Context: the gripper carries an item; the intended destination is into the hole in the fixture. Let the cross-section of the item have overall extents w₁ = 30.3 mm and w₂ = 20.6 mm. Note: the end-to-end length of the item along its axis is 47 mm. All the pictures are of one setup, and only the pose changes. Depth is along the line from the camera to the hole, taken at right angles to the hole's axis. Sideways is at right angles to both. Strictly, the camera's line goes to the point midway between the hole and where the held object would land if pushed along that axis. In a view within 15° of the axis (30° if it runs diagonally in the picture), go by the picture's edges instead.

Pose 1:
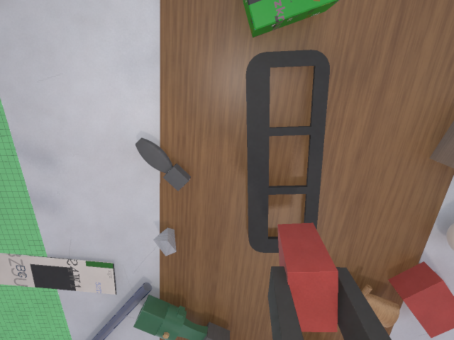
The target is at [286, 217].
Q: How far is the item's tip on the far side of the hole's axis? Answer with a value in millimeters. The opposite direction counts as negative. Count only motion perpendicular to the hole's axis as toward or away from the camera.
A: +2.3
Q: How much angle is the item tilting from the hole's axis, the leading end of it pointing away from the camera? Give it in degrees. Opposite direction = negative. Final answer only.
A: +6.2
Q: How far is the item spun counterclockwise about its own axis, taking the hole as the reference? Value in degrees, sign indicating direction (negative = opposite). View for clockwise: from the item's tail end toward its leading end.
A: +3.0
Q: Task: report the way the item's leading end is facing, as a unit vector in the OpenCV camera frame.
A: [0.10, -0.23, 0.97]

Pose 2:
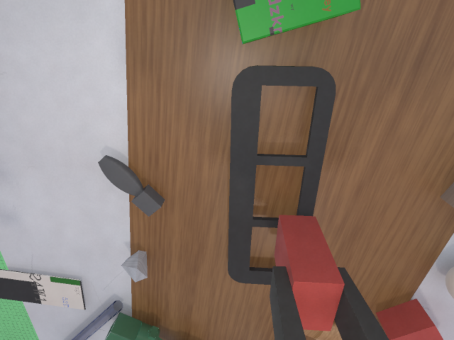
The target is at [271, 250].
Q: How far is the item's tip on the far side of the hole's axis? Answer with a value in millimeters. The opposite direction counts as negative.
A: -11.6
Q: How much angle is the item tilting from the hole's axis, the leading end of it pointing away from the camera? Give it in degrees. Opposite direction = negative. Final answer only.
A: -0.5
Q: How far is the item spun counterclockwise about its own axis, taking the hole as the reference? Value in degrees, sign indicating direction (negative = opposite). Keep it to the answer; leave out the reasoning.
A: 0.0
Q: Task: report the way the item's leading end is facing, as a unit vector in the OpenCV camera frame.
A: [0.05, -0.43, 0.90]

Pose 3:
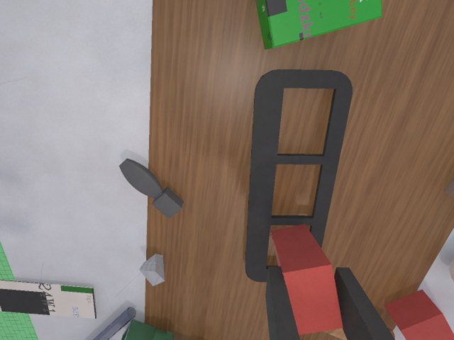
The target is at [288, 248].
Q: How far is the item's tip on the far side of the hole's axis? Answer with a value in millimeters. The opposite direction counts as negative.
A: -6.8
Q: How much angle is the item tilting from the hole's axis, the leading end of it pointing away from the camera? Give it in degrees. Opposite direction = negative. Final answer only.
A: +14.9
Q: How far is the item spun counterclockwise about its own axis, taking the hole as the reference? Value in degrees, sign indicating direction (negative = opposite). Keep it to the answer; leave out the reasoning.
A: +13.9
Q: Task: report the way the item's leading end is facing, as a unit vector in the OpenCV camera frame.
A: [0.05, -0.16, 0.99]

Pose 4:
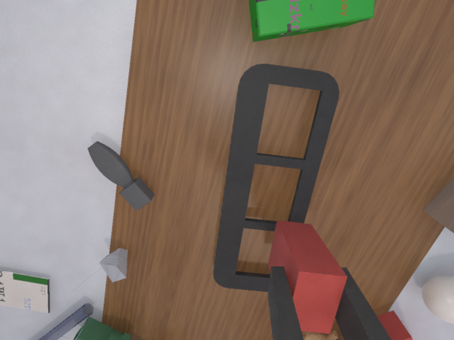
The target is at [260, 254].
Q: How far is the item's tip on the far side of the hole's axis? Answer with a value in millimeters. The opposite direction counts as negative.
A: -4.2
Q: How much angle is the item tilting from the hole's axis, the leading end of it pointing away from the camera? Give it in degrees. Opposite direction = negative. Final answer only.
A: +5.9
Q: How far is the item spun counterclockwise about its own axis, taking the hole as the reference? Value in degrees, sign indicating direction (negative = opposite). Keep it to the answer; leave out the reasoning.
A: -0.6
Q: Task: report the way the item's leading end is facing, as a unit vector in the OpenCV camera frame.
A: [-0.01, -0.27, 0.96]

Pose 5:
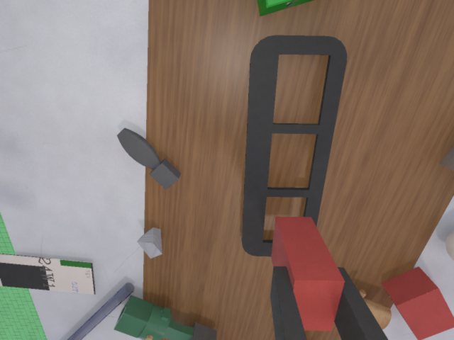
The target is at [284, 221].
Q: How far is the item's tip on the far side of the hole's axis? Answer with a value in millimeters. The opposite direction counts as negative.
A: 0.0
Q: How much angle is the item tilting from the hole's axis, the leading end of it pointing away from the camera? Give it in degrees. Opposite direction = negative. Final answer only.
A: 0.0
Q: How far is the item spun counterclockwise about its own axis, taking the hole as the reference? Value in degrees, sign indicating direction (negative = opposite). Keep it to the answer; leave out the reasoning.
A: 0.0
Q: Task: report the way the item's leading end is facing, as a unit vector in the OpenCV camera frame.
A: [0.00, -0.40, 0.92]

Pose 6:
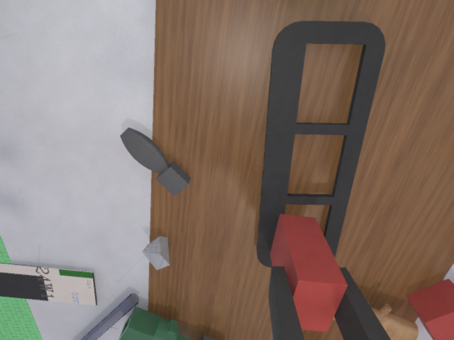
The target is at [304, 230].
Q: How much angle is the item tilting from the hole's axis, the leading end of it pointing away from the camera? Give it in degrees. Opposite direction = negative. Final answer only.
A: -0.8
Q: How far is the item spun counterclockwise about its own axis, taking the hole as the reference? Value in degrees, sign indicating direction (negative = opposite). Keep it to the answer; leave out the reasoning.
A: -5.6
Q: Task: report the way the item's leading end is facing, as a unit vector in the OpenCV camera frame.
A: [0.02, -0.43, 0.90]
